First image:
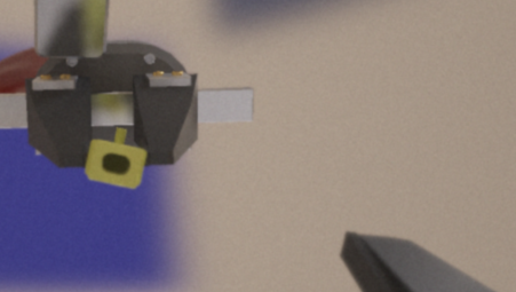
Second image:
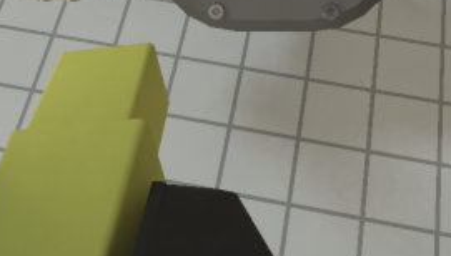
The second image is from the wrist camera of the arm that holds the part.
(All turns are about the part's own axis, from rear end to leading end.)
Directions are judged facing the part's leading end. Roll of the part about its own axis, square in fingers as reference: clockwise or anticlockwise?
Clockwise

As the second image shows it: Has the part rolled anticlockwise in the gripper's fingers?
Yes

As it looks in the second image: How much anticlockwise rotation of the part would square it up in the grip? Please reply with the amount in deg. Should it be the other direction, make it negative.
-14

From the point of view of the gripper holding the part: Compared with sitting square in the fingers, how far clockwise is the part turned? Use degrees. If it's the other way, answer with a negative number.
-14
